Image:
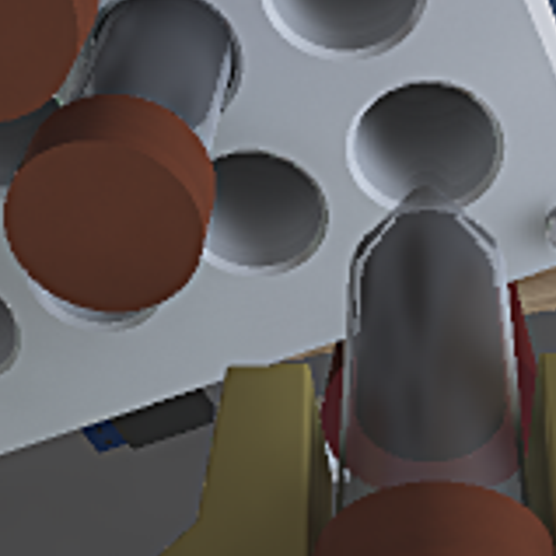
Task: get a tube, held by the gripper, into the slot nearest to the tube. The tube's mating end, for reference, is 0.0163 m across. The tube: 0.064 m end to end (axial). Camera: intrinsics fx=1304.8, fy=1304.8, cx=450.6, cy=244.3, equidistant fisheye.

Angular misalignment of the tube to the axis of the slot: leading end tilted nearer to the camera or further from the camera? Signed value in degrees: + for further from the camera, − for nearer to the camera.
0
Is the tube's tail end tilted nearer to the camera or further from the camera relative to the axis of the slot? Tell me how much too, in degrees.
0°
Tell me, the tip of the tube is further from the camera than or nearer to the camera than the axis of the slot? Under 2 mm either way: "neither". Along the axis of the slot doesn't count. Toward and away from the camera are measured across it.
neither
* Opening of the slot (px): (425, 150)
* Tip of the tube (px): (426, 200)
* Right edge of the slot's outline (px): (496, 148)
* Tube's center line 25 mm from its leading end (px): (429, 338)
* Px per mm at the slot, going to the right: 8.3
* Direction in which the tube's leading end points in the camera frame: [-0.03, -0.57, 0.82]
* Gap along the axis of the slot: 11.4 mm
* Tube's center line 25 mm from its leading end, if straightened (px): (429, 338)
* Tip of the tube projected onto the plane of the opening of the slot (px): (425, 148)
